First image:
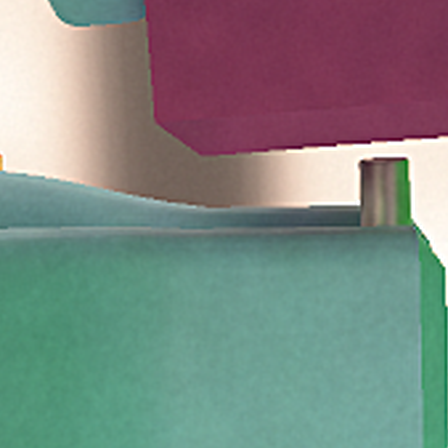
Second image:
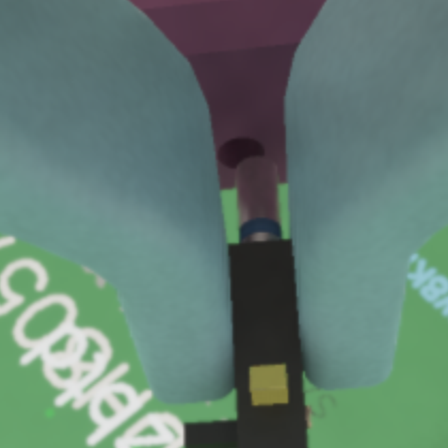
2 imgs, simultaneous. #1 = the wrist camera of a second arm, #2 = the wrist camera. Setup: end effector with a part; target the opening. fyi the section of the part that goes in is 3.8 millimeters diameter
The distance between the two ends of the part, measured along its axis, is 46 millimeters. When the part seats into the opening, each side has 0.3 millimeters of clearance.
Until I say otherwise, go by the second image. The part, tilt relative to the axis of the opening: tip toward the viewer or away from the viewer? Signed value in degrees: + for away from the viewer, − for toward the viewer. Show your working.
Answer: If it were straight, the part would be seen about 52° from end-on
It's seen about 50° from end-on
Its tail end leans 52 - 50 = 2° toward the viewer, so its tip points away from the viewer
Final answer: 2
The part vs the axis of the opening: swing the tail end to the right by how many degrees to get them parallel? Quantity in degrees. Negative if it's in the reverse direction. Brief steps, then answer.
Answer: Tip at (256, 170)
20 mm back along its center line: (268, 366)
If it were straight, that would be at (274, 369)
The difference has a component of 5.3 px to the left
At about 12.01 px/mm, that's 5.3 / 12.01 = 0.4 mm
Its tail end leans asin(0.4 / 20) = 1° that way, so its tip points to the right
Final answer: 1
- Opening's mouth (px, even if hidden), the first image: (382, 131)
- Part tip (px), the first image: (383, 159)
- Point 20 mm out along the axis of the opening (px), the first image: (403, 393)
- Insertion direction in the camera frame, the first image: [-0.08, -1.00, -0.01]
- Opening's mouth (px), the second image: (240, 153)
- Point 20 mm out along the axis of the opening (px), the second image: (257, 349)
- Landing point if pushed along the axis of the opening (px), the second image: (254, 151)
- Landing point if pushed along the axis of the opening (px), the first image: (381, 132)
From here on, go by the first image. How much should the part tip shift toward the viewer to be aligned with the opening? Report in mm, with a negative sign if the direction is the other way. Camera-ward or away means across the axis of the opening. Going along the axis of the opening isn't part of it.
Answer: -1.3
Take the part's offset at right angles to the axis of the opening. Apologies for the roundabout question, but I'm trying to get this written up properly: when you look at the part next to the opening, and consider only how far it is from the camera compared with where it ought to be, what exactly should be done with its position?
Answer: Move it farther from the camera
